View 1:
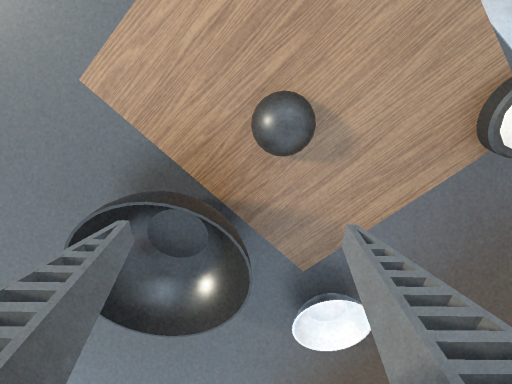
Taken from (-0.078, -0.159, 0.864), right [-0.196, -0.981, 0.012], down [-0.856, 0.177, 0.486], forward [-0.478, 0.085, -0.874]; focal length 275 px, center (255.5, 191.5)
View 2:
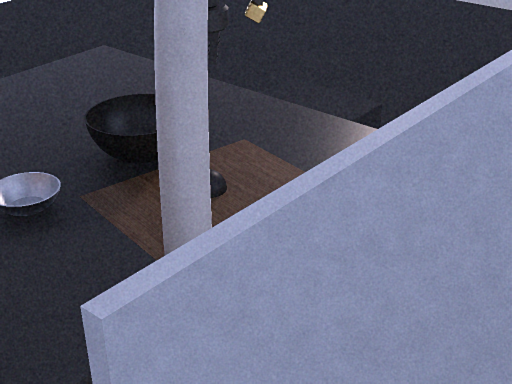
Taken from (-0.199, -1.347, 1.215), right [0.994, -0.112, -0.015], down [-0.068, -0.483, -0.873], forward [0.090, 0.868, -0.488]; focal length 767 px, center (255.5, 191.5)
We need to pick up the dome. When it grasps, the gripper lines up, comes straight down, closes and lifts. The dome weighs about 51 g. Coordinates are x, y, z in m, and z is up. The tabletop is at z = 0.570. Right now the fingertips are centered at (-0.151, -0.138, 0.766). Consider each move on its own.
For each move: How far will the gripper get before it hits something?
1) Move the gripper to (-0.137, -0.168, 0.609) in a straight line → All the way
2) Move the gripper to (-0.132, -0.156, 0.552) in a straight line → About 0.172 m
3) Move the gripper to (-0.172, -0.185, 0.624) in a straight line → All the way
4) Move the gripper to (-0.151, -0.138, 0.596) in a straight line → About 0.163 m
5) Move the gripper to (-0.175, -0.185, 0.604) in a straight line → All the way
